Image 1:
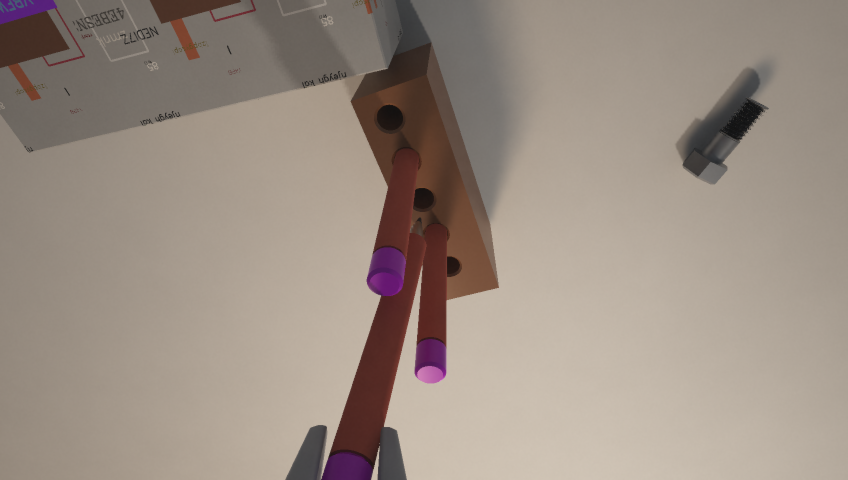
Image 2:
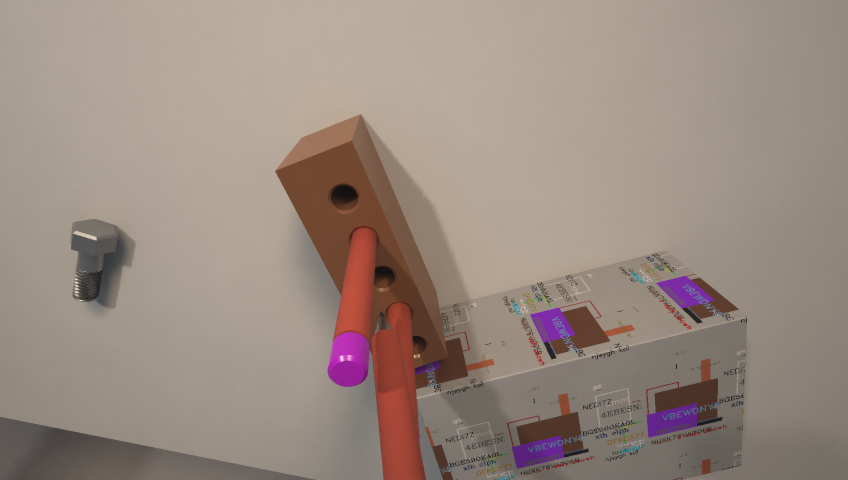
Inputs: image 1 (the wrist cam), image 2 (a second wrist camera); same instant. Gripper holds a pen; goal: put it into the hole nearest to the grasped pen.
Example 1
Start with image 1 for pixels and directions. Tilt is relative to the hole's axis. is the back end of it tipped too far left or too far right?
left
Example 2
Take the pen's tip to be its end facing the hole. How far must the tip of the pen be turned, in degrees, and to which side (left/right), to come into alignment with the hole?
5 degrees, left
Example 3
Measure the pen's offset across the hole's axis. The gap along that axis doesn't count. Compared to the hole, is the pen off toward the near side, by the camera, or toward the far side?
Toward the near side, 3.3 mm.
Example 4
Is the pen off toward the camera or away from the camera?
toward the camera
